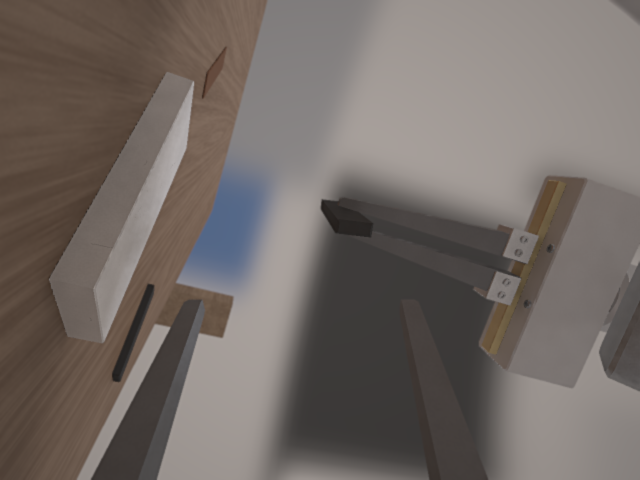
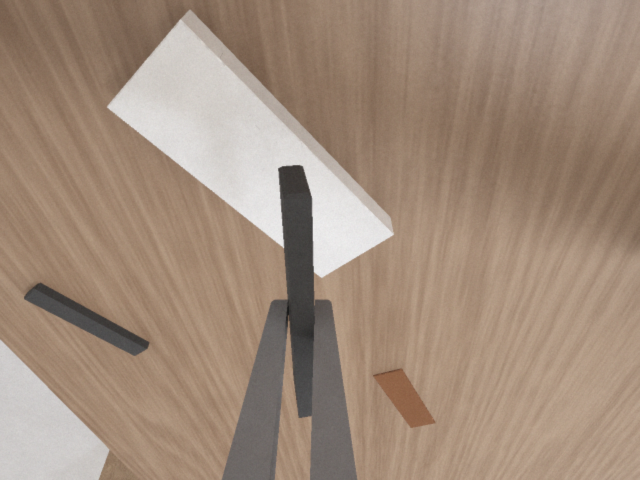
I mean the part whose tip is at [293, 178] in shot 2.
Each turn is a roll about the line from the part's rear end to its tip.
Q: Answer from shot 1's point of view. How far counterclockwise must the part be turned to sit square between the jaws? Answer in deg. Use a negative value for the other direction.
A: -10
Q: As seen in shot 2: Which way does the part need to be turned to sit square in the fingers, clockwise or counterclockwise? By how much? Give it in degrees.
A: Clockwise, 10°
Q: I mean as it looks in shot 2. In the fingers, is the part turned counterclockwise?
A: Yes
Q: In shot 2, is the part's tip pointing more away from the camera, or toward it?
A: Toward
